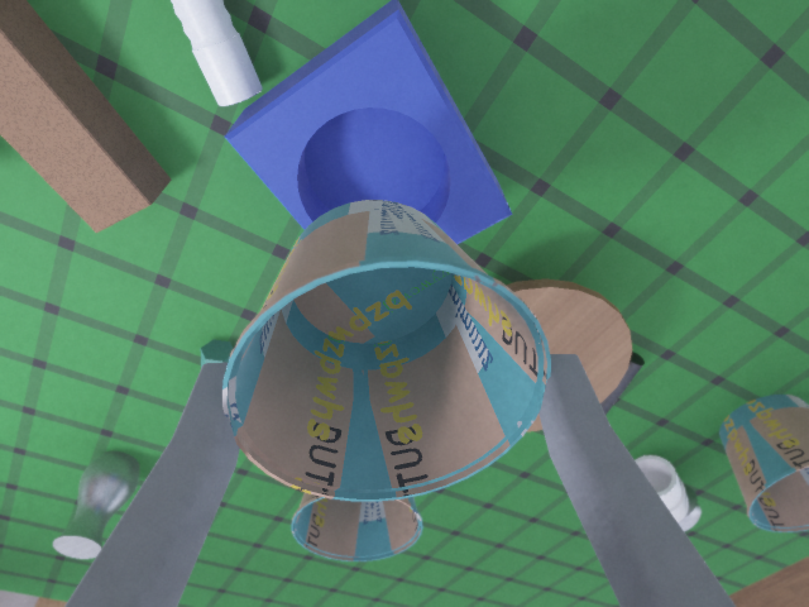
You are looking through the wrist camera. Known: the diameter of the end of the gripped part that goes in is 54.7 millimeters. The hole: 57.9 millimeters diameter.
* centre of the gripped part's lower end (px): (372, 278)
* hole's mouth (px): (374, 186)
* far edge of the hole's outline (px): (372, 251)
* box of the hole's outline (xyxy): [297, 108, 449, 251]
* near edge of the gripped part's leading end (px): (374, 199)
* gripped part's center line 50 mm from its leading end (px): (390, 386)
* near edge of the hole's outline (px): (376, 107)
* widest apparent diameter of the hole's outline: 153 px
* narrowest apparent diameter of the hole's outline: 143 px
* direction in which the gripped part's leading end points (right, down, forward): [-0.14, -0.57, 0.81]
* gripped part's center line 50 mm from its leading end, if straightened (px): (369, 392)
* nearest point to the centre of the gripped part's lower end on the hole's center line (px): (372, 245)
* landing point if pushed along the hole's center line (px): (374, 215)
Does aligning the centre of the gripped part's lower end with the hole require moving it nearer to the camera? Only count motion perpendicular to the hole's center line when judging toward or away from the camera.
yes
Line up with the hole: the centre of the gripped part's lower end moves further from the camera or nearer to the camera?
nearer
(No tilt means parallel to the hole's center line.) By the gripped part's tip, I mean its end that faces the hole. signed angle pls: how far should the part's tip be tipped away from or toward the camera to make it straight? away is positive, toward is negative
-2°
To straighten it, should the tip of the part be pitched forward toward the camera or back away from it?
The tip should be pitched forward toward the camera.
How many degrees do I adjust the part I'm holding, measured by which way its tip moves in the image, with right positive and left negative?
6°
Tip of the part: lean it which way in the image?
Right
